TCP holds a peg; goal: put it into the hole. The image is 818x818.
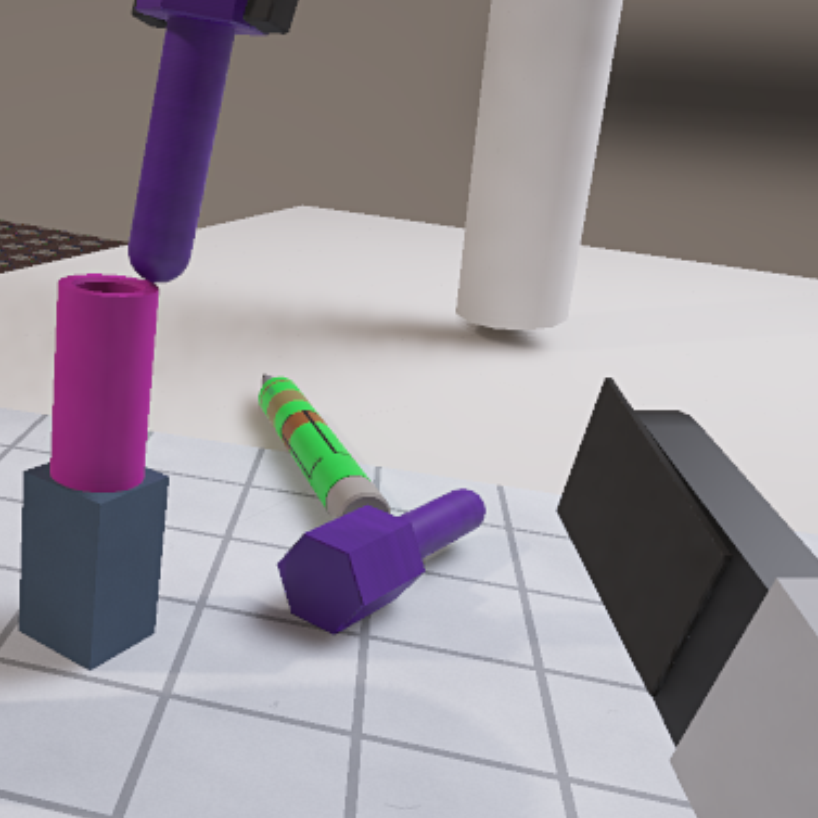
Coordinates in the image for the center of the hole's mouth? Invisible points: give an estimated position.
x=108, y=284
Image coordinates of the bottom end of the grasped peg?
x=153, y=282
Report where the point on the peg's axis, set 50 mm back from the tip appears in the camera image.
x=200, y=33
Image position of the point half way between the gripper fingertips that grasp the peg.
x=205, y=24
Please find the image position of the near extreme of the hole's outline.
x=107, y=291
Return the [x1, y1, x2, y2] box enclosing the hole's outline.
[76, 277, 141, 292]
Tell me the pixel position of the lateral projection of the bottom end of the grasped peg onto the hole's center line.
x=108, y=281
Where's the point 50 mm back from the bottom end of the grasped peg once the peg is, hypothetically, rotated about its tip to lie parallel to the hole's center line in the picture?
x=174, y=29
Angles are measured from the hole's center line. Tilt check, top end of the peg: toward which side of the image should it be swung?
Left
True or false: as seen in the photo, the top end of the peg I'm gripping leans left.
False
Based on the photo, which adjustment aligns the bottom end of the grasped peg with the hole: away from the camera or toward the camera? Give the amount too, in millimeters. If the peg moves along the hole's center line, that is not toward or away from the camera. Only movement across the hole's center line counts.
toward, 2.8 mm
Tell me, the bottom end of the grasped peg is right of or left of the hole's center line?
right
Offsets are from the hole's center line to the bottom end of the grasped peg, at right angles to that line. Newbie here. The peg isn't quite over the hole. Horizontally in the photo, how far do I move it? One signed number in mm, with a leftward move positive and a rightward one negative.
+9.7 mm
